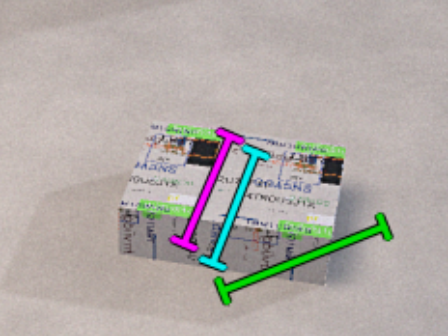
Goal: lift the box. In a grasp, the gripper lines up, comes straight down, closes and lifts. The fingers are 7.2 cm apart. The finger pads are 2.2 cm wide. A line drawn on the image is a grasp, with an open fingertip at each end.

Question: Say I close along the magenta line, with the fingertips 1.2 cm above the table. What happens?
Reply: It's held firmly, and lifts cleanly.
